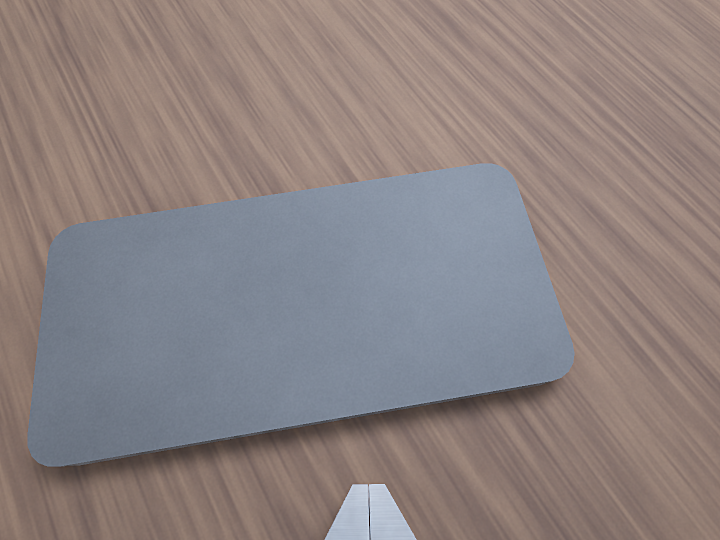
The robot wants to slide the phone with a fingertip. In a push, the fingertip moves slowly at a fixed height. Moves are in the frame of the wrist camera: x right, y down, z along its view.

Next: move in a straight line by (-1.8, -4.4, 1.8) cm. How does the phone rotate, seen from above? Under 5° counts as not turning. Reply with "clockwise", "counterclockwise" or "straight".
straight

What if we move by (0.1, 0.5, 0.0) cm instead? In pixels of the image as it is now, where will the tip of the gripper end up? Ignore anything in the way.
(371, 514)
